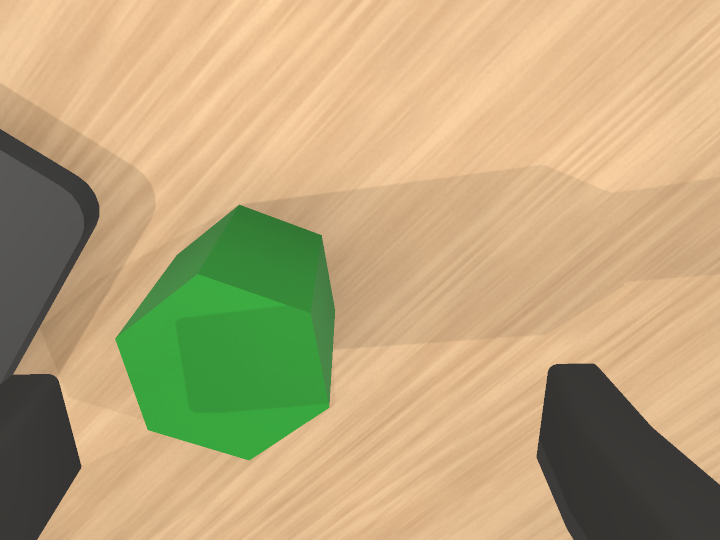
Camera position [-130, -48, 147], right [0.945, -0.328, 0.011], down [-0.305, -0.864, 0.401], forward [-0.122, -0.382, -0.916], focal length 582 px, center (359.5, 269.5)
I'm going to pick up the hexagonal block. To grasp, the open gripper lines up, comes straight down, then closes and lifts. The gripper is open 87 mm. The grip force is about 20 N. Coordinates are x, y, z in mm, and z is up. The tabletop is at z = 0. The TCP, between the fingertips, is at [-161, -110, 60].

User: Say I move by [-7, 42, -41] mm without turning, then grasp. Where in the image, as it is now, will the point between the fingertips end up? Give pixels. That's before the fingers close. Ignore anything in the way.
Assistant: [221, 169]

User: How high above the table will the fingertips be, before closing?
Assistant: 19 mm

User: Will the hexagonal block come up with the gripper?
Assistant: No.

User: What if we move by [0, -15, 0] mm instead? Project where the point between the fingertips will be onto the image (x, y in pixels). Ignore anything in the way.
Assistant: [333, 477]

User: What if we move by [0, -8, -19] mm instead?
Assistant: [328, 391]

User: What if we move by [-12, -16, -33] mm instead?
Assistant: [296, 397]

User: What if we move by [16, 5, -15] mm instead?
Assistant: [379, 332]
